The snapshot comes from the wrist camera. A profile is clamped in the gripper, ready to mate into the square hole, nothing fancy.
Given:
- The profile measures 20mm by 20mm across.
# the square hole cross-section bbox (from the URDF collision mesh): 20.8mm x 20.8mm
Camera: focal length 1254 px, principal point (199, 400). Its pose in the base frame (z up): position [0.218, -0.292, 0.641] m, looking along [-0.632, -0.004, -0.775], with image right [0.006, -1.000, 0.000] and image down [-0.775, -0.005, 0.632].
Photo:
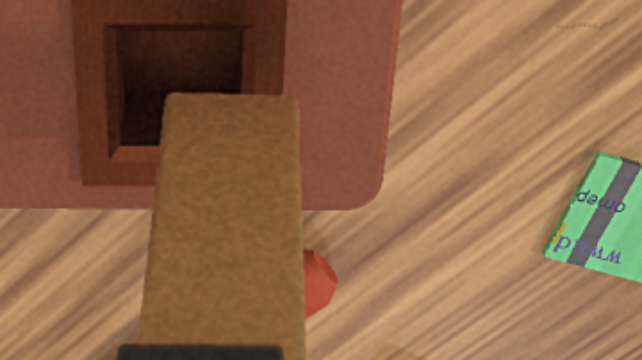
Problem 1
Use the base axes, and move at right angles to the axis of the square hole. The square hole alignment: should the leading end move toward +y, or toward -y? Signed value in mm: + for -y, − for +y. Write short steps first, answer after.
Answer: Move to the right ≈ -8.1 mm, along [0.01, -1.00, 0.00]
Move away from the viewer ≈ -0.4 mm, along [-1.00, -0.01, 0.00]
y: -8.1 × -1.0 + -0.4 × -0.01 = 8.1 mm
Answer: -8.1

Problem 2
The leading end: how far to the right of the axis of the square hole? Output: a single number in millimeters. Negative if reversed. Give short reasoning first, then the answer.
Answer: Leading end at (230, 151), square hole at (179, 95)
Gap along the axis ≈ 19.1 mm
Pushed straight in, it lands at (228, 97)
Its miss has a component of 48.6 px to the right
Scale that way ≈ 5.99 px/mm
Offset = 48.6 / 5.99 = 8.1 mm
Answer: 8.1

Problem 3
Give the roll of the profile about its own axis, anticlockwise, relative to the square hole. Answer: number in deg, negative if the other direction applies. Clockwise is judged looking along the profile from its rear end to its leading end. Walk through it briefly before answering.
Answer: Across its leading end, its midline runs from (166, 150) to (295, 153)
Matched to the square hole, that would run from (166, 150) to (295, 153)
So it's rolled about 0°
Answer: 0

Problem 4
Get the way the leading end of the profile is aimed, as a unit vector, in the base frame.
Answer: [0.07, -0.04, -1.00]

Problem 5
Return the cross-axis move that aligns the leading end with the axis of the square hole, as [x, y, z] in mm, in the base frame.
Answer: [0.2, 8.1, 0.0]

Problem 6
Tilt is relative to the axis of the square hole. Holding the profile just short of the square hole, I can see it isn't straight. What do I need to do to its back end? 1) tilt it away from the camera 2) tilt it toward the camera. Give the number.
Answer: 2

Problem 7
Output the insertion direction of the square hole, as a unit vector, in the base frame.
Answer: [0.00, 0.00, -1.00]

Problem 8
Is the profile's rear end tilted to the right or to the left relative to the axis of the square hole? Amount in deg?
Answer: 2° left

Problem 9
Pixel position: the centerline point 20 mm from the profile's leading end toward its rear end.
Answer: (227, 227)

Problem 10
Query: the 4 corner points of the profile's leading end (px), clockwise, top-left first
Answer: (164, 92), (298, 95), (291, 207), (167, 204)

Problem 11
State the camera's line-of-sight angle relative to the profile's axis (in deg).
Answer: 32

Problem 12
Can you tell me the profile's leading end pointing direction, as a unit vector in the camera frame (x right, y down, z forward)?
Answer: [0.04, -0.69, 0.73]

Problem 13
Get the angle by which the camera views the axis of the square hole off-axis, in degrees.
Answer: 26

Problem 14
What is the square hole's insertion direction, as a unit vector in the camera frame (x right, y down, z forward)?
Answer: [0.00, -0.63, 0.77]

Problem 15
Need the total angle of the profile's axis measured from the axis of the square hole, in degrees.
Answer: 5

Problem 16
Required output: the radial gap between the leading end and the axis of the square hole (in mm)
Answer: 8.1
